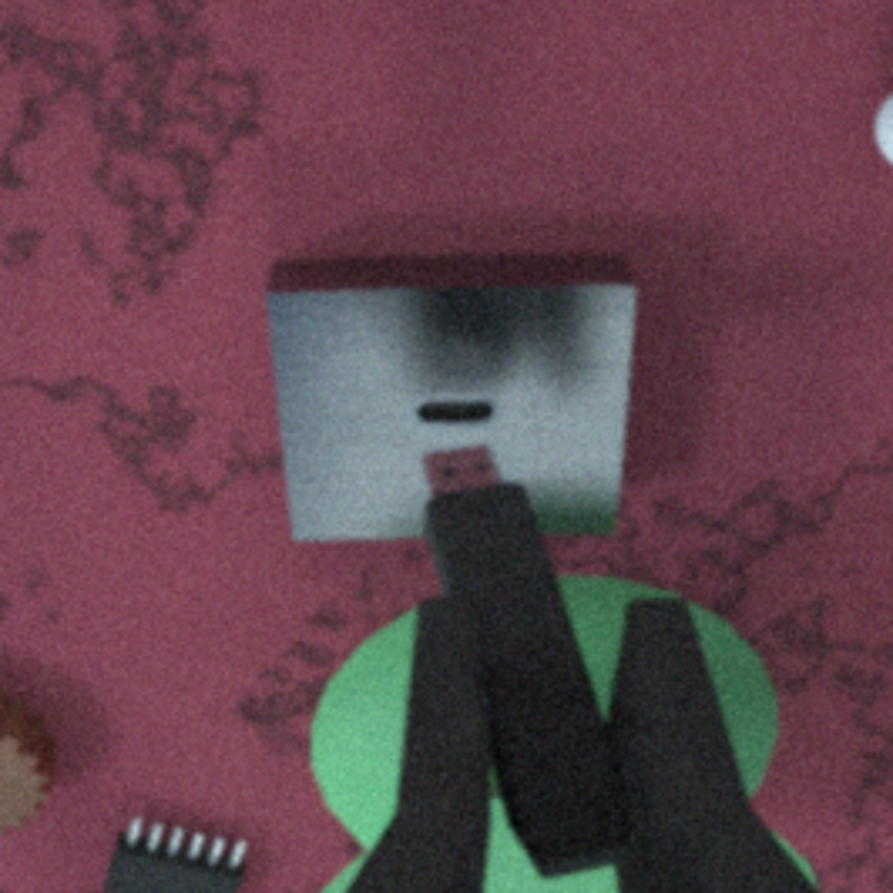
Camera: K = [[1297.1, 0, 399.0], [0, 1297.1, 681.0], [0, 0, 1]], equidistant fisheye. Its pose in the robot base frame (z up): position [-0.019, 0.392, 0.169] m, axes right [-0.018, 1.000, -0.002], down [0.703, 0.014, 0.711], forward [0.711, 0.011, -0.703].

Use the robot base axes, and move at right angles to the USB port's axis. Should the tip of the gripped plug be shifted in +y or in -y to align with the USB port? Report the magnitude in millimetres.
0 mm
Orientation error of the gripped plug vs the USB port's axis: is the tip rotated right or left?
left
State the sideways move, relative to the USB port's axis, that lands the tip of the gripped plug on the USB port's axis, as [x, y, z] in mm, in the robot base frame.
[-0.1, 0.0, 0.0]
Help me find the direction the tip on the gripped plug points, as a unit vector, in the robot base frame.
[-0.26, -0.22, -0.94]
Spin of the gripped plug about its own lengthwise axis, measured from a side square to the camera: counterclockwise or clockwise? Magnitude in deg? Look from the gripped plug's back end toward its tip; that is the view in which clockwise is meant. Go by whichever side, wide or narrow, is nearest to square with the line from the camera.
clockwise, 14.7 degrees
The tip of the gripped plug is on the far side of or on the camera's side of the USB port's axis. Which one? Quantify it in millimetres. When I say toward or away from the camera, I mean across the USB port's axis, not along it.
0 mm
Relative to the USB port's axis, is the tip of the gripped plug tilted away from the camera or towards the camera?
towards
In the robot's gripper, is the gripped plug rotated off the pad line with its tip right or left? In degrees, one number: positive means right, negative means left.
-12.6
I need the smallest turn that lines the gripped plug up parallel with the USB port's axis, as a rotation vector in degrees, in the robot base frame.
[13, -15, 0]
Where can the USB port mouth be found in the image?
[455, 411]
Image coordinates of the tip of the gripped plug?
[457, 453]
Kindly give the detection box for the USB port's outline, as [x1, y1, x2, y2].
[416, 400, 493, 423]
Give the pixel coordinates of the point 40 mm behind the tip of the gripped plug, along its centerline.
[559, 784]
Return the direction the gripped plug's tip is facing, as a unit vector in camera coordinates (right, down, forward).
[-0.22, -0.86, 0.47]
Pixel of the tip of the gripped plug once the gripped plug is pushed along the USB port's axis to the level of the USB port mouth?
[454, 412]
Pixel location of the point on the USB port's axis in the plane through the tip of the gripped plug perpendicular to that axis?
[457, 453]
